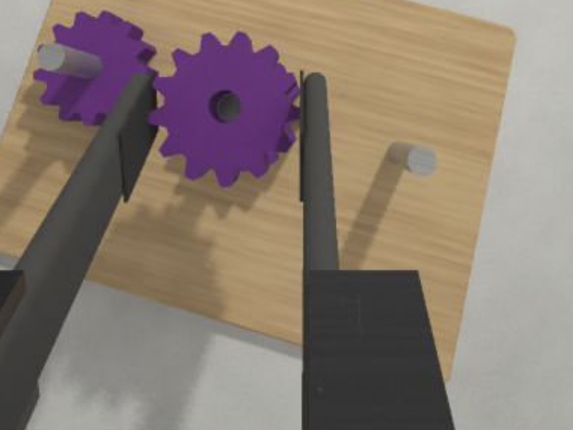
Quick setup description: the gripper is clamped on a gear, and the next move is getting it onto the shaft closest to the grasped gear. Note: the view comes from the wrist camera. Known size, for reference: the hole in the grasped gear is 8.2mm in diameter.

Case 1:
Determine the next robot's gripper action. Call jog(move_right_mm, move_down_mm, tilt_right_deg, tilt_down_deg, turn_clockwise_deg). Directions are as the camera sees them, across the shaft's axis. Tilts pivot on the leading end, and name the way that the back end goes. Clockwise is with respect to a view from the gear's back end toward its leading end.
jog(0.0, -0.1, 0, 0, 0)
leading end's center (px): (232, 108)
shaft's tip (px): (232, 107)
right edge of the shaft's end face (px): (246, 107)
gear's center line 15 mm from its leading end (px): (225, 106)
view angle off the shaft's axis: 7 degrees
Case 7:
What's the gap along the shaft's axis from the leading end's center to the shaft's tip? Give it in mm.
Hard to tell when looking along the axis: probably 0 to 10 mm. A look from the side would settle it.
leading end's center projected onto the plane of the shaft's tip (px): (232, 108)
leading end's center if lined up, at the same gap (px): (232, 107)
